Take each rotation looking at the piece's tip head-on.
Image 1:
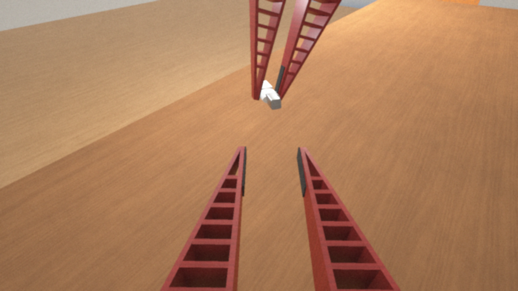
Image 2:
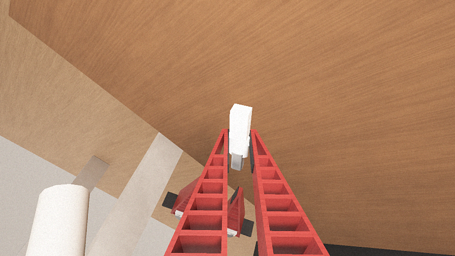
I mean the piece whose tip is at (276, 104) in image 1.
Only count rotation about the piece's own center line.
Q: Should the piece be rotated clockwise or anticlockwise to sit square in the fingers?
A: Clockwise
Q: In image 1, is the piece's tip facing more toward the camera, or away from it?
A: Toward
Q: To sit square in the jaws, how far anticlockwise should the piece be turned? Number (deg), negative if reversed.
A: -20
